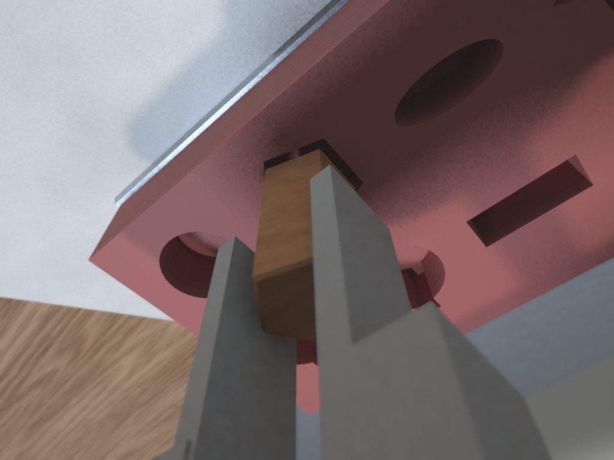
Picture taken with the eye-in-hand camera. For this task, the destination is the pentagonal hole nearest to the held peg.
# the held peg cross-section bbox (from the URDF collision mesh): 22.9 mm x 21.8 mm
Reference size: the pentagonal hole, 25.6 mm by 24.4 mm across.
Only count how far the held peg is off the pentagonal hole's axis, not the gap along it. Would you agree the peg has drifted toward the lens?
No
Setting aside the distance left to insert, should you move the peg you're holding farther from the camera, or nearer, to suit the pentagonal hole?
Nearer
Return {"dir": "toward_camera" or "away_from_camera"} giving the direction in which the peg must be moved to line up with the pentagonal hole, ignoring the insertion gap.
{"dir": "toward_camera"}
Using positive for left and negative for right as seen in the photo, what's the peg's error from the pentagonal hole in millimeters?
+1 mm
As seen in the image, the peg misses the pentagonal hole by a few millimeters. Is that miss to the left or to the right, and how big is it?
To the left, 1 mm
